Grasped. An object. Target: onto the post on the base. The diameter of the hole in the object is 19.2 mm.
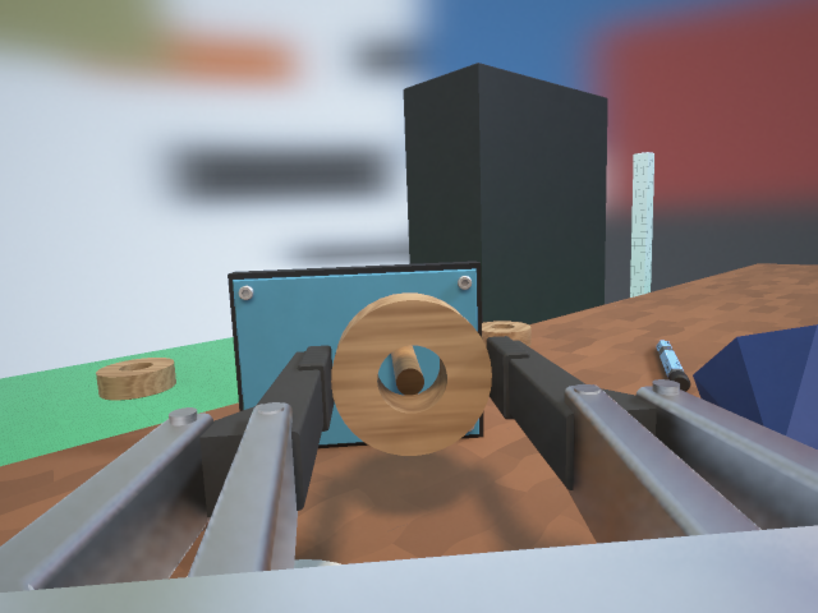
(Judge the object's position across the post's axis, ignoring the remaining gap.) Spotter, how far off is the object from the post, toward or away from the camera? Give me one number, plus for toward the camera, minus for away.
+6.4 mm

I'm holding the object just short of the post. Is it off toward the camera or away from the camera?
It's off toward the camera.
